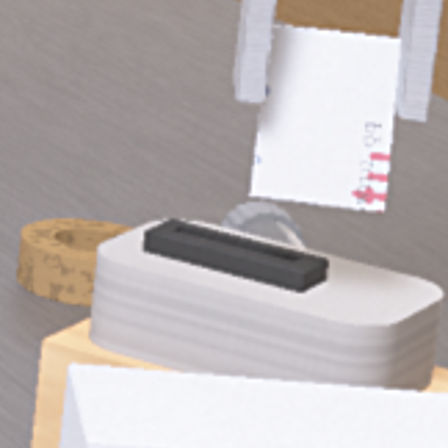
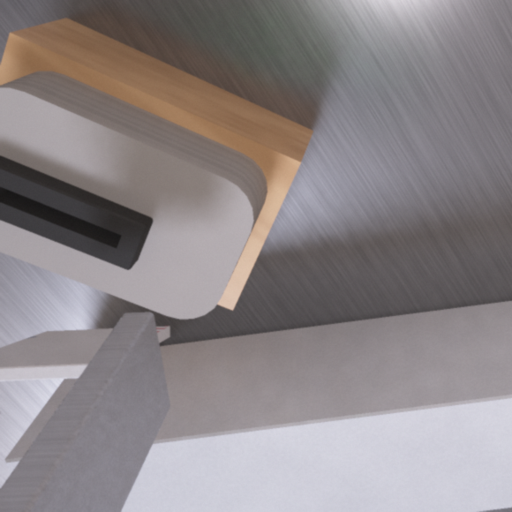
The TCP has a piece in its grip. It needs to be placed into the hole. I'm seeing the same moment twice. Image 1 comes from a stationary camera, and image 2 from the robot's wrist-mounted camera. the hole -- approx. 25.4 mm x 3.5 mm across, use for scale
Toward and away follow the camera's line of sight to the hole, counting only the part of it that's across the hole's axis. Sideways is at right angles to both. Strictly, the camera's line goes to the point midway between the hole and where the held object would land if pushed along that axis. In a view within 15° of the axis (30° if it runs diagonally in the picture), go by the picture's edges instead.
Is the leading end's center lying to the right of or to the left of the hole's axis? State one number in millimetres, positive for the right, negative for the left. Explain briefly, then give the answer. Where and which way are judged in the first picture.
Leading end at x=316, y=204, hole at x=236, y=243
Gap along the axis ≈ 14.8 mm
Pushed straight in, it lands at x=307, y=281
Its miss has a component of 75.1 px to the right
Scale that way ≈ 5.44 px/mm
Offset = 75.1 / 5.44 = 13.8 mm
Answer: 13.8
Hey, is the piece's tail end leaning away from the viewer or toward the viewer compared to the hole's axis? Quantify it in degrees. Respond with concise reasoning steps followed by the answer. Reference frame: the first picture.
If it were straight, the piece would be seen about 74° from end-on
It's seen about 97° from end-on
Its tail end leans 97 - 74 = 23° away from the viewer, so its leading end points toward the viewer
Answer: away, 23°
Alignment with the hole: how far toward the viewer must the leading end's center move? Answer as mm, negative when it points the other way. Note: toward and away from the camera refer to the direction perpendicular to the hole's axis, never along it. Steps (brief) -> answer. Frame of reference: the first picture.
The first picture: leading end at x=316, y=204, hole at x=236, y=243
The second picture: leading end at x=108, y=333, hole at x=59, y=218
Let g be the gap along the axis, d the offset away from the first picture's camera, and s the offset to the right in the first picture
s ≈ 13.8 mm
In the first picture it looks 9.0 mm out along the axis: 0.96 g + 0.28 d = 9.0
In the second picture it looks 22.7 mm across the axis (down is positive): -0.75 d + 0.66 s = 22.7
Solving: g = 14.7 mm, d = -18.1 mm
Answer: -18.1
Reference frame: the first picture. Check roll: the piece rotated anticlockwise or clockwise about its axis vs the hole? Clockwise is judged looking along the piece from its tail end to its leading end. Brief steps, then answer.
Across its leading end, its midline runs from x=250, y=196 to x=383, y=212
Matched to the hole, that would run from x=256, y=200 to x=379, y=208
So it's rolled about 28° anticlockwise
Answer: anticlockwise
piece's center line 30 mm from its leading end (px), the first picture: x=333, y=43
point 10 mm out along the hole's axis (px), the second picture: x=35, y=238
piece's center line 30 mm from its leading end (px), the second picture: x=26, y=370
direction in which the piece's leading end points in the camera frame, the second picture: [-0.04, 0.03, 1.00]
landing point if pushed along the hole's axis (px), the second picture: x=135, y=295
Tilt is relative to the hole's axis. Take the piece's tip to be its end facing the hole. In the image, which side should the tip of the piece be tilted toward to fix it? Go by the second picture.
Left
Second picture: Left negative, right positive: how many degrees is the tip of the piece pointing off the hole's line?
15°
